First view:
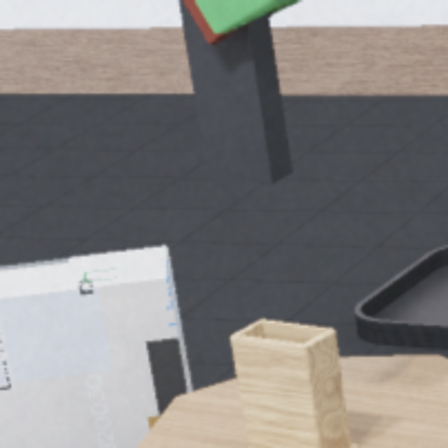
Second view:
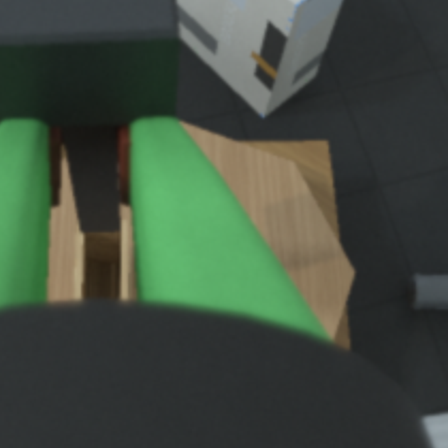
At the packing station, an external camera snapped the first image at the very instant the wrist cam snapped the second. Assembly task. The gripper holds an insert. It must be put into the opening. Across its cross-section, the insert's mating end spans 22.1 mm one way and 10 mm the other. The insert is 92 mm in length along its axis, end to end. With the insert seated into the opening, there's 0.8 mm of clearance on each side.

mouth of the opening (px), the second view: (101, 262)
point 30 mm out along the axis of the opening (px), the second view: (101, 225)
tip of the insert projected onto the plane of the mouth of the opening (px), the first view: (274, 331)
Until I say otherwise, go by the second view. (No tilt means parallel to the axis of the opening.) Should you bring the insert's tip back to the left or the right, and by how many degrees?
The left, 2°
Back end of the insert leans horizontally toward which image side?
Left
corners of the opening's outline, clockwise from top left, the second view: (83, 225), (121, 225), (121, 301), (81, 300)
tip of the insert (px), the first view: (250, 175)
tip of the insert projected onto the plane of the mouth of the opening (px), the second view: (101, 252)
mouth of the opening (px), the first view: (282, 332)
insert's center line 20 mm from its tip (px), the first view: (238, 102)
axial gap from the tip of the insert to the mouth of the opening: 45 mm
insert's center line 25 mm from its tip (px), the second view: (94, 146)
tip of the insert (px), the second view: (99, 190)
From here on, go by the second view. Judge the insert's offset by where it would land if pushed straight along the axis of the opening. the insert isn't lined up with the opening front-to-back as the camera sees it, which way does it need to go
forward, toward the camera
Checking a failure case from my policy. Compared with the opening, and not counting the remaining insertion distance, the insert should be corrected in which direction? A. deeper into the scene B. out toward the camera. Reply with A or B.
B
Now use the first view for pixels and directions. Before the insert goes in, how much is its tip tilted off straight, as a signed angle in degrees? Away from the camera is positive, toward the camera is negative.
+2°
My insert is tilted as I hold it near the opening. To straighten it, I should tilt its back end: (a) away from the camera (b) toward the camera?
a
